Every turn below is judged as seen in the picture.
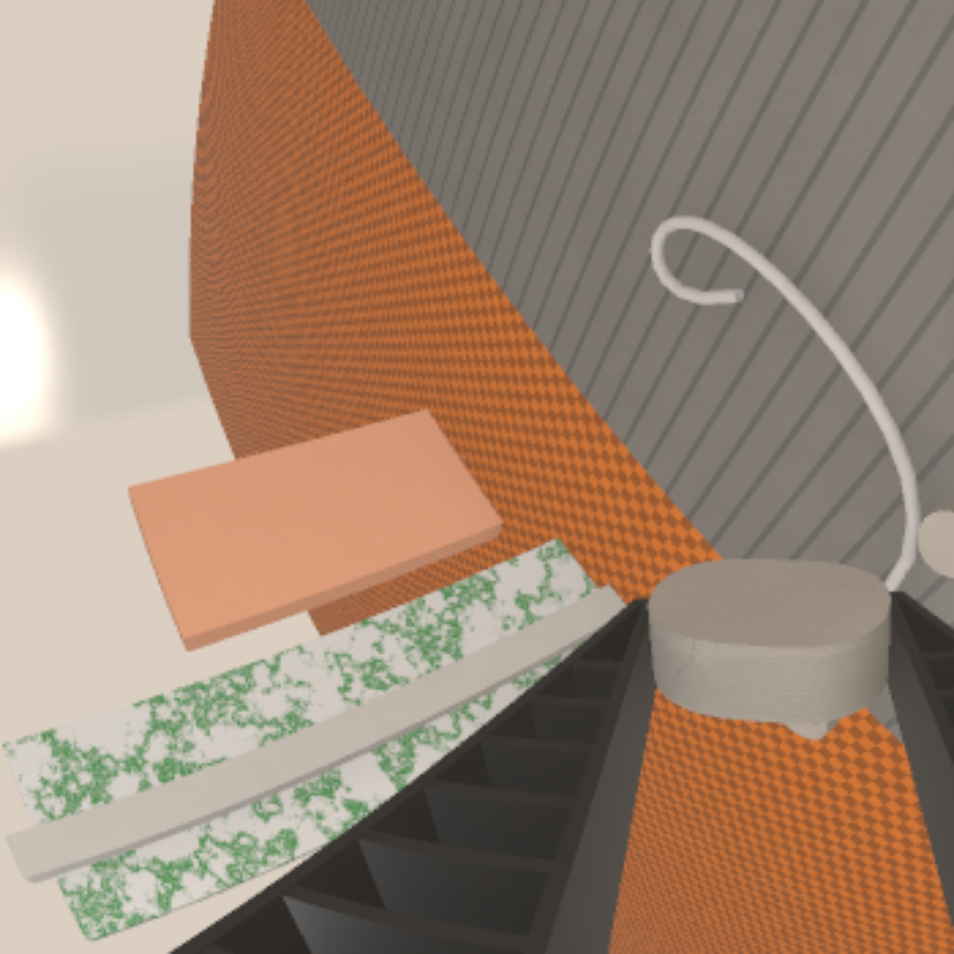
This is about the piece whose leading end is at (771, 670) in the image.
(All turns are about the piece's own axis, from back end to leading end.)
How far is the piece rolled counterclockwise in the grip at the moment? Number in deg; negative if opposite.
-11
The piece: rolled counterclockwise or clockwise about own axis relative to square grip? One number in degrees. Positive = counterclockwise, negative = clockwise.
-11
